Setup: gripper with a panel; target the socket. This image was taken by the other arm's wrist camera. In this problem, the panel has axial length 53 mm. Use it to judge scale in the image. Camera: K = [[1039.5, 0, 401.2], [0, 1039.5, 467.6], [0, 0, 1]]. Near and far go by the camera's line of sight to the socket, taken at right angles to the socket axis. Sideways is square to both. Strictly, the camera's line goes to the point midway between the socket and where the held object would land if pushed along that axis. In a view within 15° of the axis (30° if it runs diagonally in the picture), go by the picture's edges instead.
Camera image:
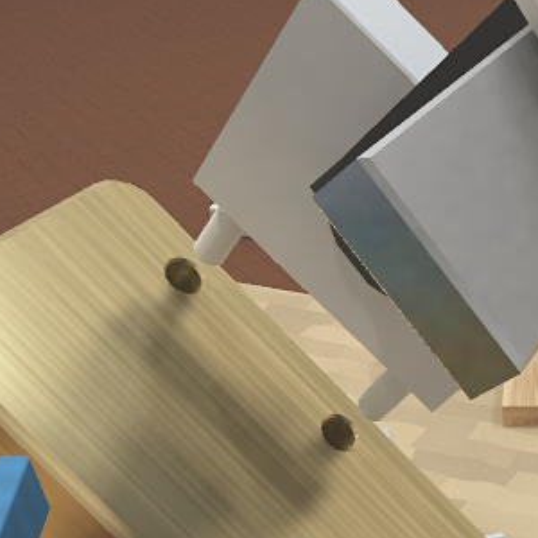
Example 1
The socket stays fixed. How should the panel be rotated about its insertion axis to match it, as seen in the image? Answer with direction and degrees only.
clockwise 2 degrees
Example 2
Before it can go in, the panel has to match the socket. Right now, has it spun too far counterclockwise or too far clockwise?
counterclockwise
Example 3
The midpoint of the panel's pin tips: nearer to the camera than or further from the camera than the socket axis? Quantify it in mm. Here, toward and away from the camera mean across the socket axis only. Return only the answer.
further, 2.4 mm
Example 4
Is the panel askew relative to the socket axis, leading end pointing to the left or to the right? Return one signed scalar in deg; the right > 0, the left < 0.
1
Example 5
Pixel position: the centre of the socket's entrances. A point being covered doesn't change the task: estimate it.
(263, 355)
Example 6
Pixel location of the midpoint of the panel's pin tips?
(289, 332)
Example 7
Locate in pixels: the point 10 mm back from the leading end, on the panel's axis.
(318, 298)
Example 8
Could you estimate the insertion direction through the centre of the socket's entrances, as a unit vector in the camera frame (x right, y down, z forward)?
[-0.54, 0.43, 0.72]
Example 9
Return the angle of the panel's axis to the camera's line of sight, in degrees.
45 deg
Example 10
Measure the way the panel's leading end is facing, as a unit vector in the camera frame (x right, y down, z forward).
[-0.53, 0.44, 0.72]
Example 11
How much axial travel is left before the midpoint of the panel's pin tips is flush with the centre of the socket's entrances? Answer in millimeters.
5.7 mm
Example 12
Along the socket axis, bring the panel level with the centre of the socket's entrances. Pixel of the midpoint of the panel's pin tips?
(273, 350)
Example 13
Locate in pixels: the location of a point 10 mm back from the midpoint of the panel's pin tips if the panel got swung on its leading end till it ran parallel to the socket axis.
(318, 299)
